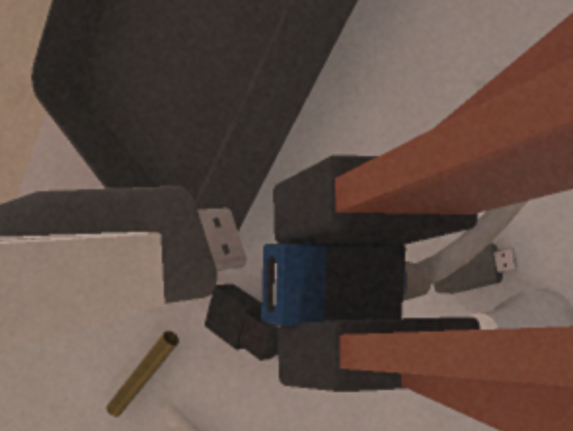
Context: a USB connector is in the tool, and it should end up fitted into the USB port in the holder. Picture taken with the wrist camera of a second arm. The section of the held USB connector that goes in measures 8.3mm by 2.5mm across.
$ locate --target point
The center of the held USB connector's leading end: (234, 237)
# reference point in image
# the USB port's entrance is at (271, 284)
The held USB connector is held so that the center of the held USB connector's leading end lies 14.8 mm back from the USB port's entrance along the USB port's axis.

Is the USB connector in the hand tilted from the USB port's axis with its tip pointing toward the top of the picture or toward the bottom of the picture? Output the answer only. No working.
Up

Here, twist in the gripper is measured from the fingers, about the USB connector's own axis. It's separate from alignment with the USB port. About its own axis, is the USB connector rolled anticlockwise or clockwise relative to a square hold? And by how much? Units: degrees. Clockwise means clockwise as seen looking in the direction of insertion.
Anticlockwise, 24 degrees

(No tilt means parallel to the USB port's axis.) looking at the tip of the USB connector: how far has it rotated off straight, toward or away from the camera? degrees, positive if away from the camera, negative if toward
+16°

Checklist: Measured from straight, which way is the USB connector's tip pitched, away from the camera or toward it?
The tip is pitched 16° away from the camera.

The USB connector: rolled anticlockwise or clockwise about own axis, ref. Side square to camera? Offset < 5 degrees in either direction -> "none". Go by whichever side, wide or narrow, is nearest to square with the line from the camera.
Anticlockwise

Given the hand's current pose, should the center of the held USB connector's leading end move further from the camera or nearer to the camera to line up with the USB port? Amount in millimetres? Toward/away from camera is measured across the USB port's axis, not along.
Further, 16.8 mm

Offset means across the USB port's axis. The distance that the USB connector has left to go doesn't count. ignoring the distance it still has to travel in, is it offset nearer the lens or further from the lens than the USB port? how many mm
nearer the lens, 16.8 mm

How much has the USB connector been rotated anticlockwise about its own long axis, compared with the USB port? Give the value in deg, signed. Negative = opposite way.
24

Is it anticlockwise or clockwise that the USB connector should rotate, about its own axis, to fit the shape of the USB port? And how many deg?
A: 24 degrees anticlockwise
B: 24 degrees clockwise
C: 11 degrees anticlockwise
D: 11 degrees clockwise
B

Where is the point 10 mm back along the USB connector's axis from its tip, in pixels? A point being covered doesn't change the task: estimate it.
(175, 243)

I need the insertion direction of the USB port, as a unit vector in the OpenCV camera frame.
[0.89, -0.07, 0.44]

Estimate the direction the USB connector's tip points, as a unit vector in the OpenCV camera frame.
[0.73, -0.17, 0.66]

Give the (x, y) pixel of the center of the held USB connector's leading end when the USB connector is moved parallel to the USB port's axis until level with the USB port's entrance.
(328, 238)

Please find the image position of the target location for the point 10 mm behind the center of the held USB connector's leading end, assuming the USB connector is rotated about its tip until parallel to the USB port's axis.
(163, 237)
